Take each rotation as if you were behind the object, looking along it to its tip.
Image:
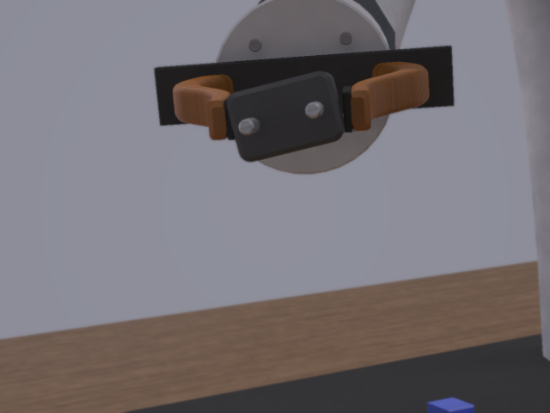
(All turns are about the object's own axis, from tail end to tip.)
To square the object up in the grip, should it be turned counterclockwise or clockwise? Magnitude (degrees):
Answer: counterclockwise, 10°
